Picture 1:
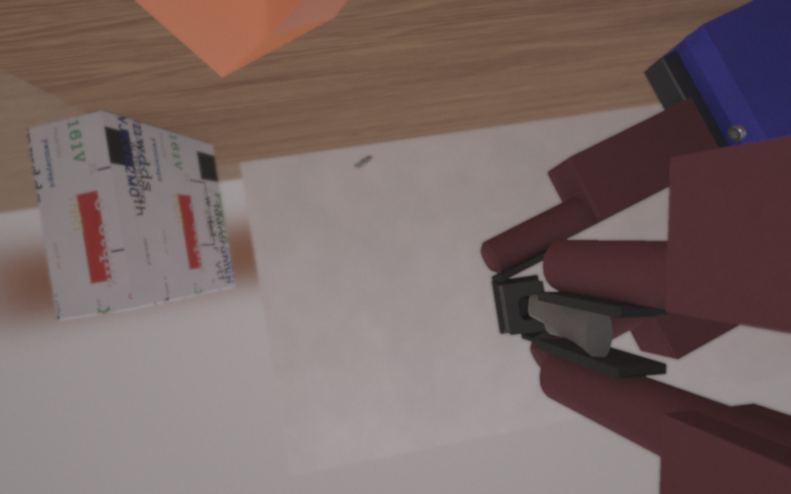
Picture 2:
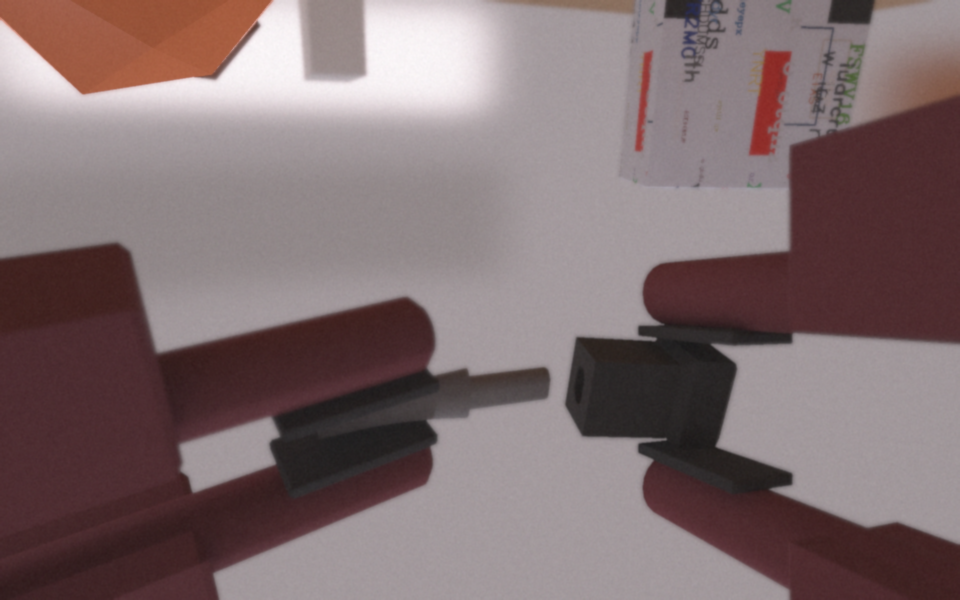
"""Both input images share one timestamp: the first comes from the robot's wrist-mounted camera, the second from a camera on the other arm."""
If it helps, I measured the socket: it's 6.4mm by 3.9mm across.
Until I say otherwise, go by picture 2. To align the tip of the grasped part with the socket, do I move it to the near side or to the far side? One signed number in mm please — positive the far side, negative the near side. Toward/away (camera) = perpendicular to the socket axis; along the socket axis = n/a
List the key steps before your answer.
Leading end at (546, 382), socket at (578, 385)
Gap along the axis ≈ 6.0 mm
Pushed straight in, it lands at (581, 384)
Its miss has a component of 2.9 px to the near side
Scale that way ≈ 2.03 px/mm
Offset = 2.9 / 2.03 = 1.4 mm
So: 1.4
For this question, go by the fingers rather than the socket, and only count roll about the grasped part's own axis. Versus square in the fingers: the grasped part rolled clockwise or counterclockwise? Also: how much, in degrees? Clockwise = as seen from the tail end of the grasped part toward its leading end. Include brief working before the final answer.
Across its leading end, its midline runs from (544, 397) to (548, 368)
Square in the fingers, that would run from (544, 397) to (548, 368)
So it's rolled about 0°
So: 0°
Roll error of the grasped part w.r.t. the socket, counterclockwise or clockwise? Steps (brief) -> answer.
Across its leading end, its midline runs from (544, 397) to (548, 368)
Matched to the socket, that would run from (545, 398) to (546, 366)
So it's rolled about 10° clockwise
So: clockwise
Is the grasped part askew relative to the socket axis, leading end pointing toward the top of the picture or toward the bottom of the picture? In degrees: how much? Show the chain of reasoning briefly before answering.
Leading end at (546, 382)
20 mm back along its center line: (423, 398)
If it were straight, that would be at (421, 378)
The difference has a component of 20.5 px toward the bottom of the picture
At about 6.6 px/mm, that's 20.5 / 6.6 = 3.1 mm
Its tail end leans asin(3.1 / 20) = 9° that way, so its leading end points toward the top of the picture
So: up, 9°
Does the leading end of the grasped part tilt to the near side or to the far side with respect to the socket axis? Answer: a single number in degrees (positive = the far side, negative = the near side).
5
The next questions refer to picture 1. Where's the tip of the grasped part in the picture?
(534, 306)
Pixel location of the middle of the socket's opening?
(526, 308)
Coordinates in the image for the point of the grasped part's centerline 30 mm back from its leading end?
(585, 328)
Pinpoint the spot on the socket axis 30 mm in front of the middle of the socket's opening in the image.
(547, 317)
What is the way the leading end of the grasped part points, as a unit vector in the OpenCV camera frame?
[-0.03, -0.01, 1.00]
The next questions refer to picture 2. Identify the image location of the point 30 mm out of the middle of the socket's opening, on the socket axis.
(395, 378)
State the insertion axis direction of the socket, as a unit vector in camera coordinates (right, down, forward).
[0.99, 0.06, 0.16]
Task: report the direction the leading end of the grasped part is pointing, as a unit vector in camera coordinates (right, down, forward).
[0.96, -0.08, 0.27]
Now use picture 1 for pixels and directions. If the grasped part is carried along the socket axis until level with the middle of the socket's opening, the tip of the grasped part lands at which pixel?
(531, 304)
